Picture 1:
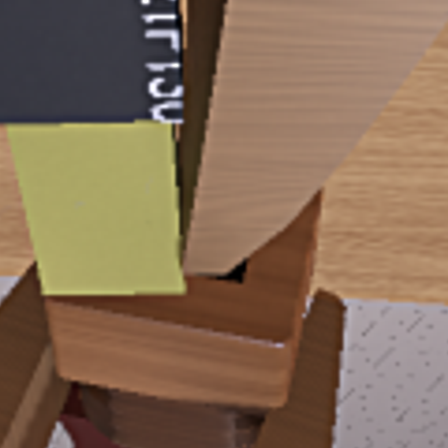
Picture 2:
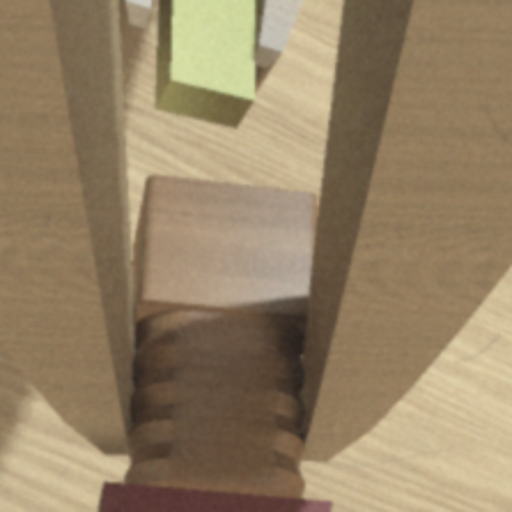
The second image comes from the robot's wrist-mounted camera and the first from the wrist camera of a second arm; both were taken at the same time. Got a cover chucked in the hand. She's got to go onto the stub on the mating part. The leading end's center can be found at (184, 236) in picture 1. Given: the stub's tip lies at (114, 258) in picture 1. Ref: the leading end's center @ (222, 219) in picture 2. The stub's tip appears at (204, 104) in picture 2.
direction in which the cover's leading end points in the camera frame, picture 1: [-0.06, -0.39, -0.92]
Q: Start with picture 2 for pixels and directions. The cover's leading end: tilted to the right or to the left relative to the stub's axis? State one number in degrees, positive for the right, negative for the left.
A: 1.3
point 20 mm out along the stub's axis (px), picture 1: (126, 342)
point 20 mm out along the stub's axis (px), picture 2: (203, 228)
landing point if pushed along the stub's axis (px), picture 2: (223, 144)
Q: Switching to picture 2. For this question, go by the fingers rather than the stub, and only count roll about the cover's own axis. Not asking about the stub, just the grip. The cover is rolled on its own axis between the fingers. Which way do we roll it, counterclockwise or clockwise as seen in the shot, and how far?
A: Counterclockwise, 8.2°
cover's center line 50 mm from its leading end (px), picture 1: (187, 417)
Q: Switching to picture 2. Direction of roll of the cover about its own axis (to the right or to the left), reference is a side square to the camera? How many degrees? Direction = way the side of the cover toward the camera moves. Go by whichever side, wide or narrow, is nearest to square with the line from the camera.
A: right, 8.2°
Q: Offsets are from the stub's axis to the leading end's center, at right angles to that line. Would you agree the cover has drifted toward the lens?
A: No
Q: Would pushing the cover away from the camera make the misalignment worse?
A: Yes
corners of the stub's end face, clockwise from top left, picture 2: (171, 79), (255, 100), (236, 129), (154, 109)
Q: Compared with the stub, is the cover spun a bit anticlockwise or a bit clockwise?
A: anticlockwise
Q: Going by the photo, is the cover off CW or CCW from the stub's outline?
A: It's off 12.0° CCW.
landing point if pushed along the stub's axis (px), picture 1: (179, 178)
